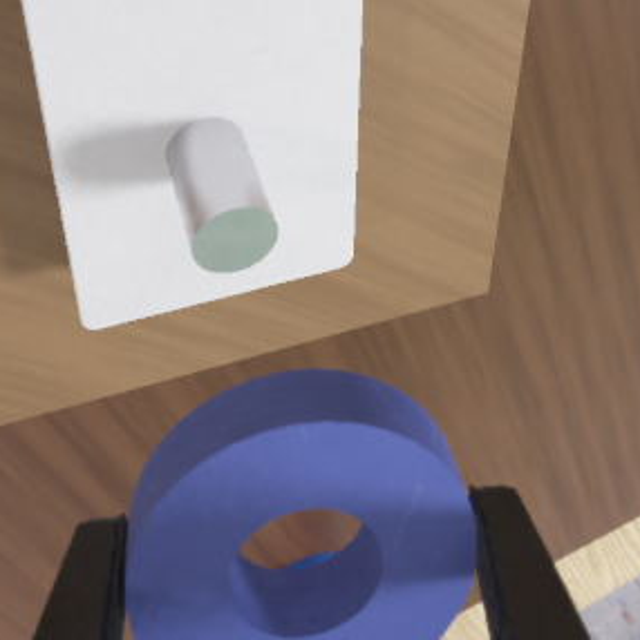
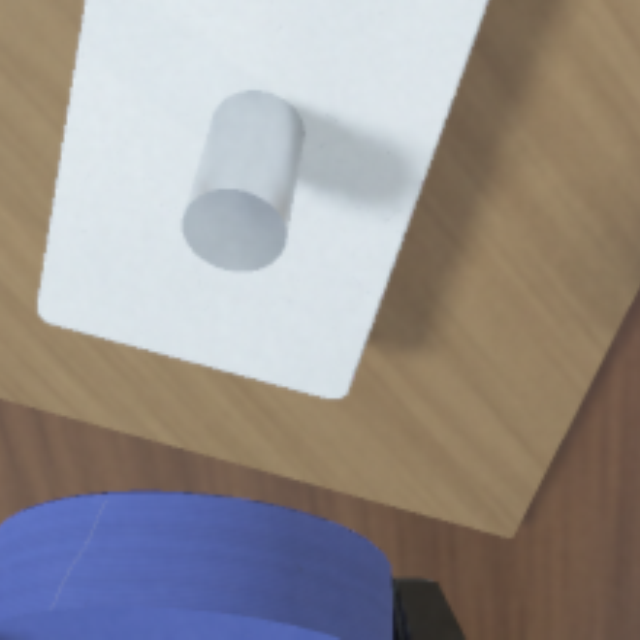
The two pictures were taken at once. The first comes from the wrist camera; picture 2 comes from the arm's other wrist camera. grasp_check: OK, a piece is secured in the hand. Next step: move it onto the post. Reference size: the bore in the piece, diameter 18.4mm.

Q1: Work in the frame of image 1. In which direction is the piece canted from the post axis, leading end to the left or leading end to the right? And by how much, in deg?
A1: 6 degrees right
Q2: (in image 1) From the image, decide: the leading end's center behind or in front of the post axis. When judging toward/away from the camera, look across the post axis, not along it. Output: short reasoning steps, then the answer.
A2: Image 1: leading end at (296, 510), post at (235, 241)
Image 2: leading end at (191, 560), post at (234, 231)
Let g be the gap along the axis, d the offset away from image 1's camera, and s the offset to the right in image 1
s ≈ -3.2 mm
In image 1 it looks 34.0 mm out along the axis: 0.74 g + 0.67 d + 0.01 s = 34.0
In image 2 it looks 33.8 mm out along the axis: 0.67 g - 0.73 d + 0.11 s = 33.8
Solving: g = 48.3 mm, d = -2.5 mm
=> In front
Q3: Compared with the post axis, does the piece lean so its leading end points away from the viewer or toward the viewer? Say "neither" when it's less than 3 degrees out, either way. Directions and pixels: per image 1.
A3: Away
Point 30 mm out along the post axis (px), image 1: (284, 391)
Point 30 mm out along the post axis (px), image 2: (194, 402)
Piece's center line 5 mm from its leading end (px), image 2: (187, 613)
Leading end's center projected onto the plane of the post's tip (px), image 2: (255, 248)
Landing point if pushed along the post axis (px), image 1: (214, 237)
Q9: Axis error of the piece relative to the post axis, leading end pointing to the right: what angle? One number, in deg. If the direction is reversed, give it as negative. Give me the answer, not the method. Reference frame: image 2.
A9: -8
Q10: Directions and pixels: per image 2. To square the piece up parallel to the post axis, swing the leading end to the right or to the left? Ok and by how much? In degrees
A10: 8 degrees right
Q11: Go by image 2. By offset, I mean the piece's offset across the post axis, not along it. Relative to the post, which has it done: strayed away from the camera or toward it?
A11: away
